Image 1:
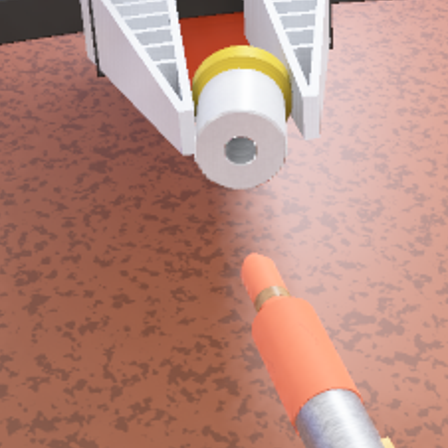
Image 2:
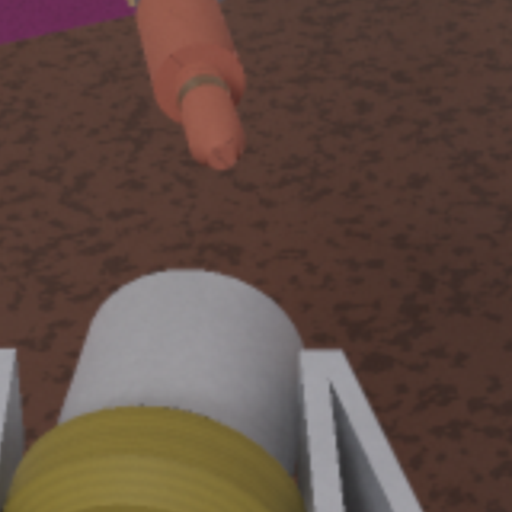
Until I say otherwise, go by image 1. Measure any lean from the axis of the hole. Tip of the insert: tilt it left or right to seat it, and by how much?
Right by 15°
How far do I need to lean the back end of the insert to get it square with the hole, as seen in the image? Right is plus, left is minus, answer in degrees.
-15°
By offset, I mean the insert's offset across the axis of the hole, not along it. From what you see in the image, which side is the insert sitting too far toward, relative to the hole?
The right
